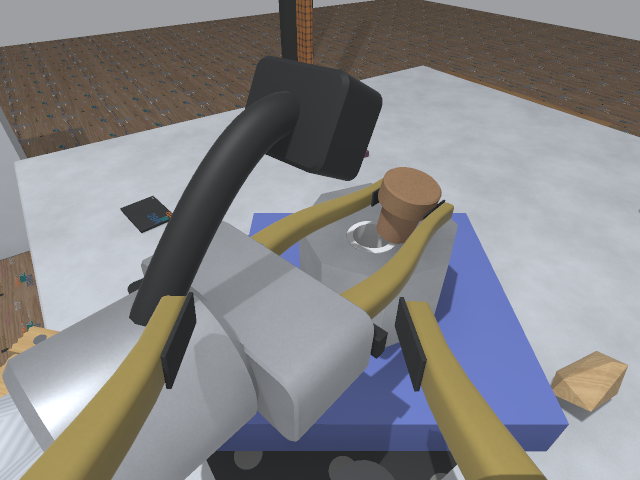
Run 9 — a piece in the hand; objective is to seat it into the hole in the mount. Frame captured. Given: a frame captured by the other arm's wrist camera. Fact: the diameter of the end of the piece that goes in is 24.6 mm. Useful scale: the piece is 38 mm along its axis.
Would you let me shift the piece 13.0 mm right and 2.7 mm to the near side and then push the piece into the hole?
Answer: Not yet. That move goes the wrong way. Tilt the piece's rear end 11° left and 4° to the far side, pivoting on its tip. Move the piece 13.0 mm left and 2.7 mm to the near side. Then guide it straight in.
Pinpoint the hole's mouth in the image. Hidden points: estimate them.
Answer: (372, 235)
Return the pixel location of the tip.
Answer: (393, 231)
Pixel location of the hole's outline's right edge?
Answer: (391, 238)
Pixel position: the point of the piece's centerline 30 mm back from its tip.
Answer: (408, 194)
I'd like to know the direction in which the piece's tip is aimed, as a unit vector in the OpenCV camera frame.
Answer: [-0.16, 0.69, 0.70]
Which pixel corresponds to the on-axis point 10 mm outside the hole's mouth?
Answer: (373, 223)
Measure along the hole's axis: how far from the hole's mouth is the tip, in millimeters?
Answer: 3.7 mm
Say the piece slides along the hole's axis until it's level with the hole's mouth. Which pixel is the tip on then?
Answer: (392, 235)
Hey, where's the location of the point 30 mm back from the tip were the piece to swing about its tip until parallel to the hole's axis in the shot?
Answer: (399, 191)
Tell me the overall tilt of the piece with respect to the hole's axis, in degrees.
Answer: 11°
